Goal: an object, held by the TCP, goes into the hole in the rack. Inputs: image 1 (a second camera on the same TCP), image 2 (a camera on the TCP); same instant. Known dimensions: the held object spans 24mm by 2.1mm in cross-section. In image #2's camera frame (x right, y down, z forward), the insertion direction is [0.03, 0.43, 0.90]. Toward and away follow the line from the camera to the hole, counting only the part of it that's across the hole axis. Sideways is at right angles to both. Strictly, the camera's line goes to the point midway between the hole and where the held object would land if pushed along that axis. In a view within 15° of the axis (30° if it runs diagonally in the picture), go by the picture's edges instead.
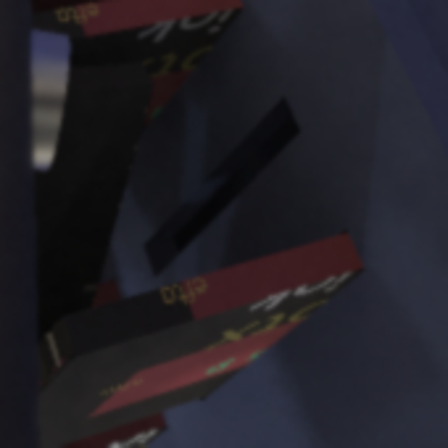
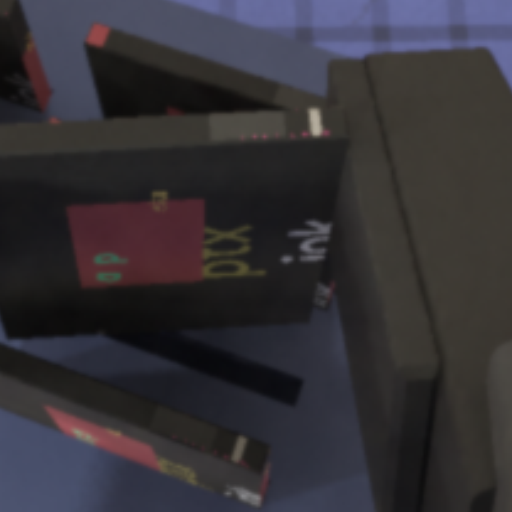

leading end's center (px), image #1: (108, 221)
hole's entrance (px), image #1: (214, 193)
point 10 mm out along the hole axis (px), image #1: (86, 227)
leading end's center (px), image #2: (158, 319)
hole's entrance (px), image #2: (164, 343)
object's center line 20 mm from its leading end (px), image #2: (151, 215)
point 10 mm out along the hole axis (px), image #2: (157, 314)
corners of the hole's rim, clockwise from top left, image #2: (40, 282), (304, 379), (295, 407), (28, 308)
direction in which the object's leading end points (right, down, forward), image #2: [-0.01, 0.53, 0.85]
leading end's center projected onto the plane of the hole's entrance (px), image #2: (164, 343)
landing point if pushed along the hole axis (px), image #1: (214, 193)
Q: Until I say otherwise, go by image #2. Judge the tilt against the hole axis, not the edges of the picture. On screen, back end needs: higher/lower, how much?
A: Lower, 6.4°
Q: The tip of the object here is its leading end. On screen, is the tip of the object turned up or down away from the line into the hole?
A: down
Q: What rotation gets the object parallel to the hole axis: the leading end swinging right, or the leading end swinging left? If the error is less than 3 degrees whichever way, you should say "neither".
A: neither
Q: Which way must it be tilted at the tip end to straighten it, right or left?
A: right
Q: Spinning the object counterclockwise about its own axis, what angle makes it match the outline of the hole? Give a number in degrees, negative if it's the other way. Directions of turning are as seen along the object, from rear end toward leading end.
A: -24.2
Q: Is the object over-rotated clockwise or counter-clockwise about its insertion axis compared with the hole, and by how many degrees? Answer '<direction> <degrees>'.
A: counter-clockwise 24.2
